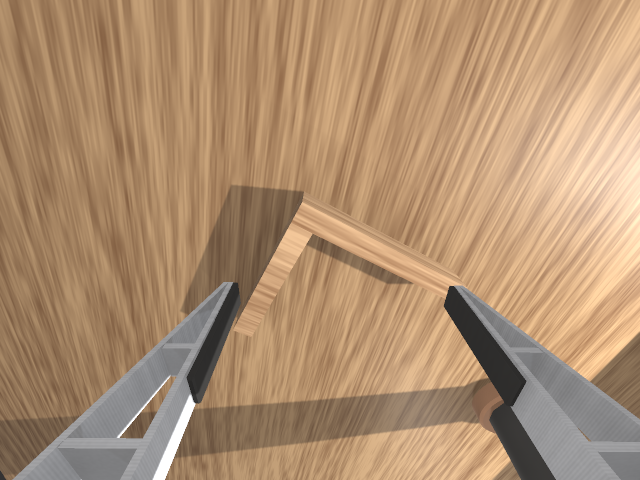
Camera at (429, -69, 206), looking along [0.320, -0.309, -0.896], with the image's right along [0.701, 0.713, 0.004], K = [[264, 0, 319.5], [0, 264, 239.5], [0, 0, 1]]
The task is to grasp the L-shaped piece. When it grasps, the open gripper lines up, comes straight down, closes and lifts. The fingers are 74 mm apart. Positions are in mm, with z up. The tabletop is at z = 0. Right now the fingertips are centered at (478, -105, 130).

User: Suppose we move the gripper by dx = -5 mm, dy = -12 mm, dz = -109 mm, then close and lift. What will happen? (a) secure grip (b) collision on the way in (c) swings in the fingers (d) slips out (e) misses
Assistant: d

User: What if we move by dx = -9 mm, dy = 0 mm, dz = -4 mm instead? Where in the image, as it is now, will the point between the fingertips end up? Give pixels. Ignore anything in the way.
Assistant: (326, 273)

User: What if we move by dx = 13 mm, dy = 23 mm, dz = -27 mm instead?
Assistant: (396, 244)
